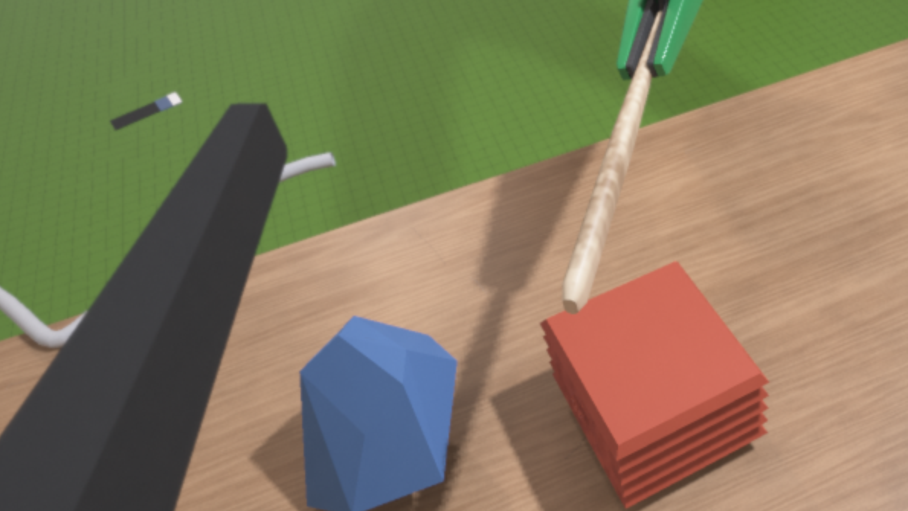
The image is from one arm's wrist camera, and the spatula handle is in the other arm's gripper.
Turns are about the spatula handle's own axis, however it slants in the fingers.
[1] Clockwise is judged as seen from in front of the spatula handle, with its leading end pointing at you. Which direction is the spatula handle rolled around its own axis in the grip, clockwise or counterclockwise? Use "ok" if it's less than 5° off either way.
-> Clockwise

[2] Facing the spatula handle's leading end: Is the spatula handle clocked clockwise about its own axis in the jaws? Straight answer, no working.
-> Yes

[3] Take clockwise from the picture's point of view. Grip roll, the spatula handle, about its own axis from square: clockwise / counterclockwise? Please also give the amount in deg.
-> 16° clockwise

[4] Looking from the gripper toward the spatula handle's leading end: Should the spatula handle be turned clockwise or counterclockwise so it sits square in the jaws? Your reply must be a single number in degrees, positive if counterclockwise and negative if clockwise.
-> -16
